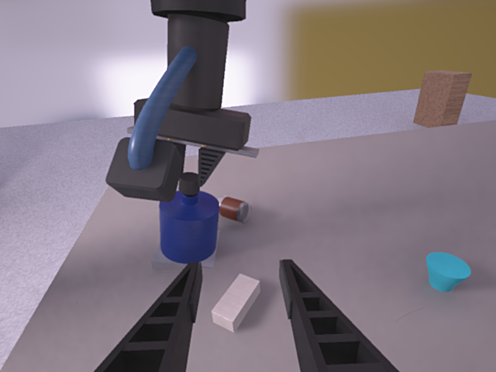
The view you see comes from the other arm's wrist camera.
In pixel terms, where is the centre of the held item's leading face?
(189,189)
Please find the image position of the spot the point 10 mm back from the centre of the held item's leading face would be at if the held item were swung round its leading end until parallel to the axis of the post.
(189,181)
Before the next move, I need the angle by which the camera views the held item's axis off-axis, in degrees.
60
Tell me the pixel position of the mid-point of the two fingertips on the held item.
(190,181)
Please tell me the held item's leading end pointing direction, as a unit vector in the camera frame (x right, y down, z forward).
[-0.19, 0.86, 0.47]
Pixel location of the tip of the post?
(190,193)
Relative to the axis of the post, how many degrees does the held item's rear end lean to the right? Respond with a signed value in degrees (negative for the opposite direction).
3
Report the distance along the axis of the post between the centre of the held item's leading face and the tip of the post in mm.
5.3 mm
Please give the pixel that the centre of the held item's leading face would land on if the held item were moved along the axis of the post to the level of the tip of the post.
(189,193)
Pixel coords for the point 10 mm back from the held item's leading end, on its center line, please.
(189,181)
